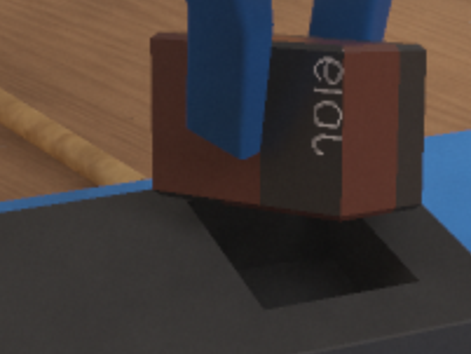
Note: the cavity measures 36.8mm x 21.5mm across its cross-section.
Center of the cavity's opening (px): (297, 239)
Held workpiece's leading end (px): (286, 202)
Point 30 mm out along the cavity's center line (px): (287, 27)
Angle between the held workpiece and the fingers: 28 degrees
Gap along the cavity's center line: 4 mm
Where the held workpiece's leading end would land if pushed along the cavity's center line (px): (287, 230)
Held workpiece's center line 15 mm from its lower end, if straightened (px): (281, 98)
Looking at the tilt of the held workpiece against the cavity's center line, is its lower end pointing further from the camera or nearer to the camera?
Nearer
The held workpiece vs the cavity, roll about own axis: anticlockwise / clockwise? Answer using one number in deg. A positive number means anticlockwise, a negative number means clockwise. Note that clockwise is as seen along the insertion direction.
32
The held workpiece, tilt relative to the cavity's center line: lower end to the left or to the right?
Left
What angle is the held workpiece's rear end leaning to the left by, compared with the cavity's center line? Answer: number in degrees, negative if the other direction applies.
-3
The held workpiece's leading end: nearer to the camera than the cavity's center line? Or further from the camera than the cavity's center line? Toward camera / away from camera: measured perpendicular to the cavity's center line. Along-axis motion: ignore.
Further
